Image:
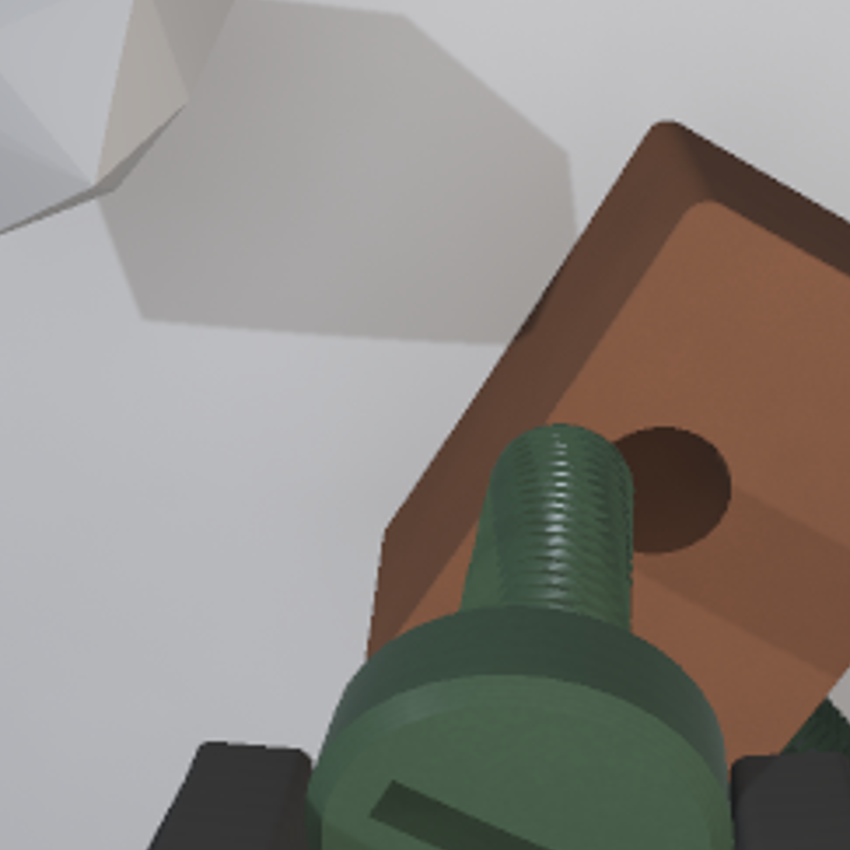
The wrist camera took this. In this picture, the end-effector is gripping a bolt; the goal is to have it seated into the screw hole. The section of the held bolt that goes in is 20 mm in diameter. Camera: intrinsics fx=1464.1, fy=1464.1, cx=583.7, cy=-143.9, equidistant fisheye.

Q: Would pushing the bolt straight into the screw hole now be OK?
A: Not yet. Tilt the bolt's rear end 5° right and 3° farther from the camera, pivoting on its tip. Move the bolt 13 mm right and 8 mm farther from the camera. Then slide it straight in.
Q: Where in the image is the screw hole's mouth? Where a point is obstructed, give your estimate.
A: (658, 491)
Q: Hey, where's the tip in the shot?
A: (561, 484)
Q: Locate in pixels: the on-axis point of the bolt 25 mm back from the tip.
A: (551, 567)
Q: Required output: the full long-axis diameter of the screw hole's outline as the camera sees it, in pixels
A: 148
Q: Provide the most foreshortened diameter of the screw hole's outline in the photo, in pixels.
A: 125
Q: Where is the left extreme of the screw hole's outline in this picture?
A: (585, 503)
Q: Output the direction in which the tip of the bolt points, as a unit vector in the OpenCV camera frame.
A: [0.04, 0.00, 1.00]
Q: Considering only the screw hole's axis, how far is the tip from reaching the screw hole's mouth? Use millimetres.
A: 9 mm
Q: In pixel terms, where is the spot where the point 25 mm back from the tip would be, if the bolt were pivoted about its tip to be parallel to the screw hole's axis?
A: (570, 575)
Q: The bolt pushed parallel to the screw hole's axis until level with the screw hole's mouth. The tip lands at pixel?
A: (559, 457)
